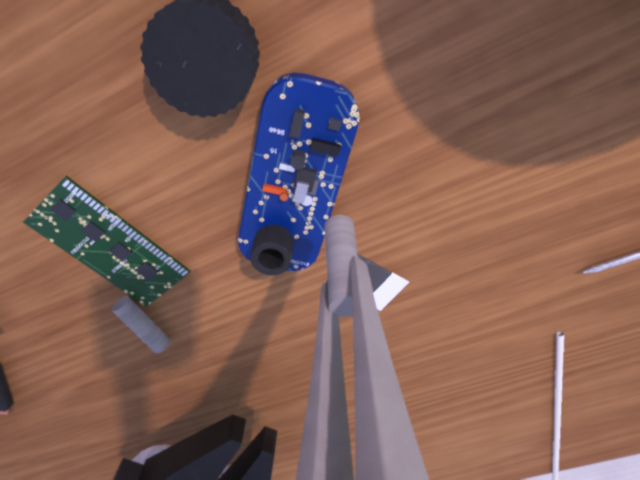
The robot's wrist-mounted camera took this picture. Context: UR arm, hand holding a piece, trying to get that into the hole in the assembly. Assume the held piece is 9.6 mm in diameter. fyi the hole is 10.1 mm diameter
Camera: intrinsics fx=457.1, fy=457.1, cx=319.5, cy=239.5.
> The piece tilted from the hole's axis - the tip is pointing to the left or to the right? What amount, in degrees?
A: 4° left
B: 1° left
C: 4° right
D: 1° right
A
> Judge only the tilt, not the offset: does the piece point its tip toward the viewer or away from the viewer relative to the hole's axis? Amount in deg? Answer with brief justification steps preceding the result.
Tip at [339, 225]
30 mm back along its center line: [345, 301]
If it were straight, that would be at [341, 286]
The difference has a component of 15.4 px away from the viewer
At about 2.76 px/mm, that's 15.4 / 2.76 = 5.6 mm
Its tail end leans asin(5.6 / 30) = 11° that way, so its tip points toward the viewer
So: 11° toward
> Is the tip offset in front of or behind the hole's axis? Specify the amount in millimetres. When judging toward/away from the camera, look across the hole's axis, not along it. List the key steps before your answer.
Tip at [339, 225], hole at [270, 260]
Gap along the axis ≈ 18.3 mm
Pushed straight in, it lands at [338, 197]
Its miss has a component of 67.4 px toward the viewer
Scale that way ≈ 2.21 px/mm
Offset = 67.4 / 2.21 = 30.5 mm
So: 30.5 mm in front
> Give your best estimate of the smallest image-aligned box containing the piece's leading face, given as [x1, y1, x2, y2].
[324, 215, 353, 236]
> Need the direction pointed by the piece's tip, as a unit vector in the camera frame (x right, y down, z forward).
[-0.03, -0.72, 0.69]
